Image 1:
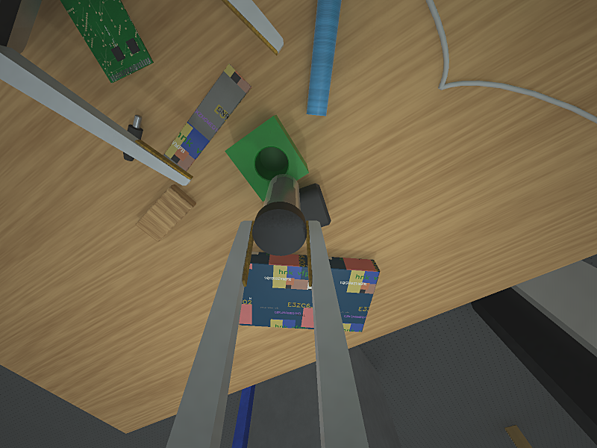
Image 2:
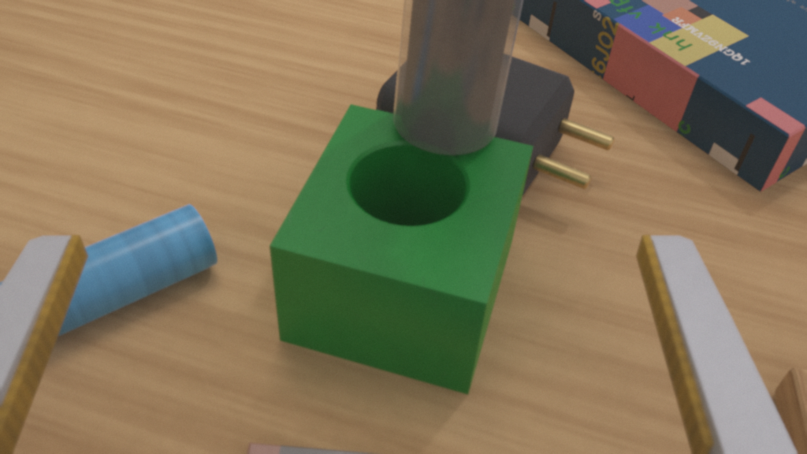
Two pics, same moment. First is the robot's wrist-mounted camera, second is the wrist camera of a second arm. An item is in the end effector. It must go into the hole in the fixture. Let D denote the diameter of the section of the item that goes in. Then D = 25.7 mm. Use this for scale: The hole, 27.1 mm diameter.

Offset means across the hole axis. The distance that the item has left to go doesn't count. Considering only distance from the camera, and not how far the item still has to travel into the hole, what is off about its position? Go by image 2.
It is too far from the camera
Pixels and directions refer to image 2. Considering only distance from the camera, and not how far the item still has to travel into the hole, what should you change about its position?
Move it closer to the camera
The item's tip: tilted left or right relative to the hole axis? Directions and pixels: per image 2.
Left
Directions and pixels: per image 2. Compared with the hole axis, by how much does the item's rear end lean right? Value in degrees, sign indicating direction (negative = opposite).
1.7
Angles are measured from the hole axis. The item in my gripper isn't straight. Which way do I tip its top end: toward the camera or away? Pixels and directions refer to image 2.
Toward the camera.
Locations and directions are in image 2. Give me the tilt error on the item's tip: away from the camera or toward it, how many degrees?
Toward the camera, 1.7°
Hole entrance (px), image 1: [271, 164]
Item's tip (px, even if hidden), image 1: [283, 188]
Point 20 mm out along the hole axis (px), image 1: [269, 170]
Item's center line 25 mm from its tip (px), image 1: [282, 200]
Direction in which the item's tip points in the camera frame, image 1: [0.00, -0.46, 0.89]
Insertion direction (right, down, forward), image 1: [0.00, -0.43, 0.90]
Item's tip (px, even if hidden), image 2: [444, 124]
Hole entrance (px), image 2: [408, 181]
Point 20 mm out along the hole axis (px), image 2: [413, 112]
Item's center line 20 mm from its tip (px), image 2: [454, 55]
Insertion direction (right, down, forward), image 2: [-0.05, 0.68, 0.73]
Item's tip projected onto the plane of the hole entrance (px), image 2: [444, 126]
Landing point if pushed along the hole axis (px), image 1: [283, 188]
